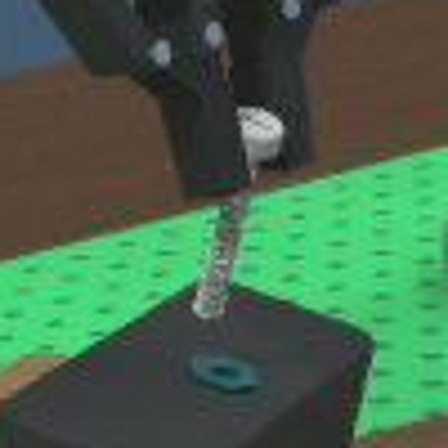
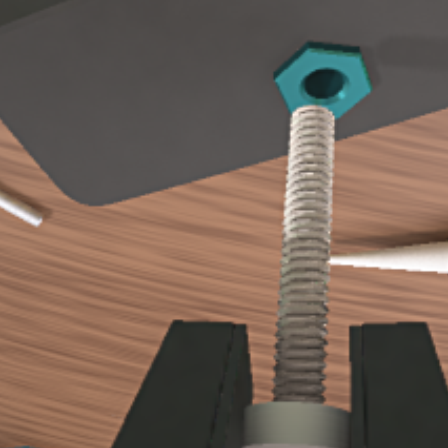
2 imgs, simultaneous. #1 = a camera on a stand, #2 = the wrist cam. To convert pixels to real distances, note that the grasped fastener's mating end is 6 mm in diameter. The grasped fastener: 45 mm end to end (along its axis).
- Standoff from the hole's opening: 11.1 mm
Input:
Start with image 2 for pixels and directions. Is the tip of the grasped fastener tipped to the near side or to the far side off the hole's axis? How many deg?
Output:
7° to the near side
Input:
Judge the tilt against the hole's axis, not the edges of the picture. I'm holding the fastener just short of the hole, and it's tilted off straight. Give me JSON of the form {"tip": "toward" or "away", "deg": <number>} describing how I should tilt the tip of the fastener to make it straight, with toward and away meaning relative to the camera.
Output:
{"tip": "away", "deg": 7}
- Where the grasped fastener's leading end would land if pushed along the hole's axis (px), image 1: (196, 362)
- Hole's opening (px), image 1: (224, 369)
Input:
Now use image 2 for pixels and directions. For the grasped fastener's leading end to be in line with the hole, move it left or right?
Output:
Right
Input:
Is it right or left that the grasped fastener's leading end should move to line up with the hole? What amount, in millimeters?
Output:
2.3 mm right
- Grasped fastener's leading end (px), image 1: (207, 311)
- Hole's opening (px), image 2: (324, 87)
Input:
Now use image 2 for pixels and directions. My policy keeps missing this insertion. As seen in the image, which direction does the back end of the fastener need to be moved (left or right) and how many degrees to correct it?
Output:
Right, 10 degrees
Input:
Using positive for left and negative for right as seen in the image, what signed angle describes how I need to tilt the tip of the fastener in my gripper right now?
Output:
10°
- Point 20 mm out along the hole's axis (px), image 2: (343, 189)
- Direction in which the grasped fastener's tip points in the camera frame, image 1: [-0.19, 0.87, 0.46]
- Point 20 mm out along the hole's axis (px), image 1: (245, 277)
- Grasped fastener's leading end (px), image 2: (313, 117)
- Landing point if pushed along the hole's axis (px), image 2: (304, 63)
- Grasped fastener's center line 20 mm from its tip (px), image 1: (228, 227)
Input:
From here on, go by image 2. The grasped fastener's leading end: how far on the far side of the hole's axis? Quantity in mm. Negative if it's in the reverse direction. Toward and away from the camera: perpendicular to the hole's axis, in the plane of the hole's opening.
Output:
-5.3
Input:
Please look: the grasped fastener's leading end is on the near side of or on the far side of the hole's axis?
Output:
Near side
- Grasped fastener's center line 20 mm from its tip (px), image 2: (305, 252)
